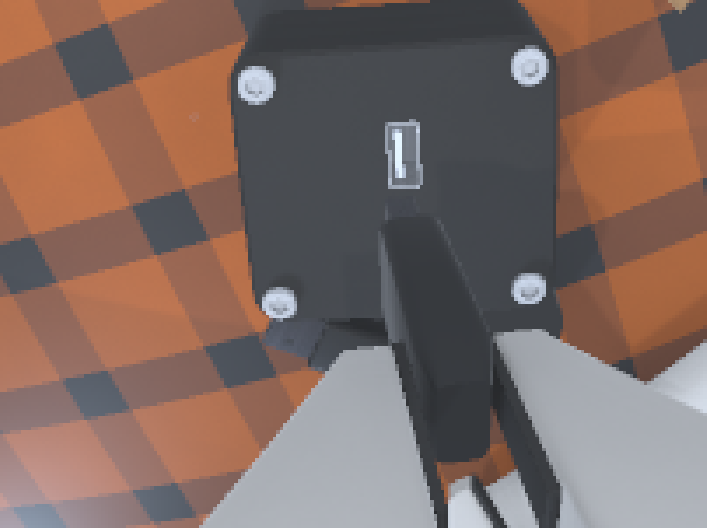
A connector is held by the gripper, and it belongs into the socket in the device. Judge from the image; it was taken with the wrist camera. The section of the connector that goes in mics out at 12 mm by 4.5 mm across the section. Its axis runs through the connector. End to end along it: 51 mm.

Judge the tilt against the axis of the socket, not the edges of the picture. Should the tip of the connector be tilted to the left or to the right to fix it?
The tip should be tilted to the right.

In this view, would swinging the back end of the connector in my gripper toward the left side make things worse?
No

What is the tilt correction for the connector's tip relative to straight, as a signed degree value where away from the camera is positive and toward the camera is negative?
-4°

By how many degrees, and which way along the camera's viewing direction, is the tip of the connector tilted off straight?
4° away from the camera

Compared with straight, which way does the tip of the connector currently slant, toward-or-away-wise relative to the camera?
Away from the camera

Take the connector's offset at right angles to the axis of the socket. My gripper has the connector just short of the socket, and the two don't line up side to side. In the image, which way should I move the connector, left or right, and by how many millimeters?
Right, 1 mm

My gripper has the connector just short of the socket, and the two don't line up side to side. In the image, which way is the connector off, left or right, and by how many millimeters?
Left, 1 mm
